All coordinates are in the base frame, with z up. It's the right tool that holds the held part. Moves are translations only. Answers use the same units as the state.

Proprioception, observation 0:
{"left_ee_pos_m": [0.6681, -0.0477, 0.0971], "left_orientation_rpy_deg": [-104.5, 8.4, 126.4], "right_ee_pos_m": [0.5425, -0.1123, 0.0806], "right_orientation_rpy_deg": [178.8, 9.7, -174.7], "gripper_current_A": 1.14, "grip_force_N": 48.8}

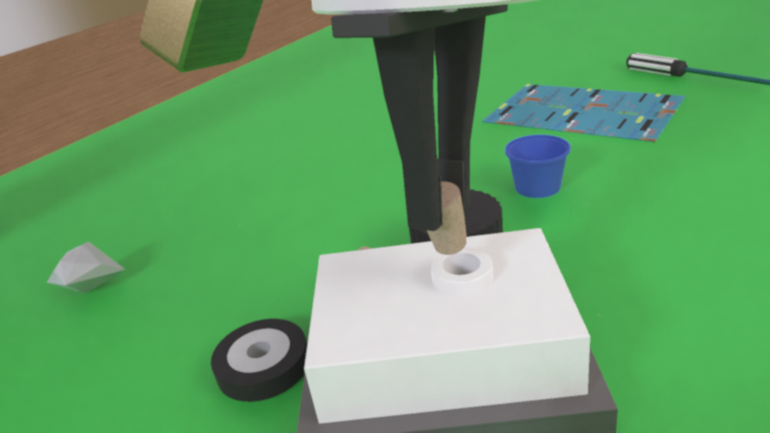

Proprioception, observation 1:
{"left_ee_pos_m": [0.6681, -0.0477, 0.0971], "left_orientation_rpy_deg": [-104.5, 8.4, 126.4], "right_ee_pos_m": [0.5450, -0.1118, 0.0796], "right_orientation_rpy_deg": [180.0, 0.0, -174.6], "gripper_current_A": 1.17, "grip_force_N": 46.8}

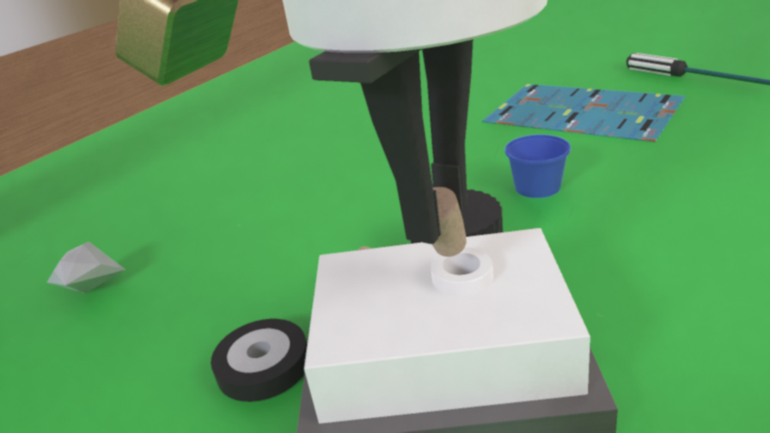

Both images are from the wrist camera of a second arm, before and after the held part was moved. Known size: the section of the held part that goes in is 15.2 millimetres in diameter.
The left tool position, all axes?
[0.6681, -0.0477, 0.0971]
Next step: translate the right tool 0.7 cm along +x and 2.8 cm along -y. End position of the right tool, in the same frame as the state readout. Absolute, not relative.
[0.5520, -0.1398, 0.0796]
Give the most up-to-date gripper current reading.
1.17 A
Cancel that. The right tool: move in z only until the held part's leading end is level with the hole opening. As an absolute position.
[0.5450, -0.1118, 0.0673]
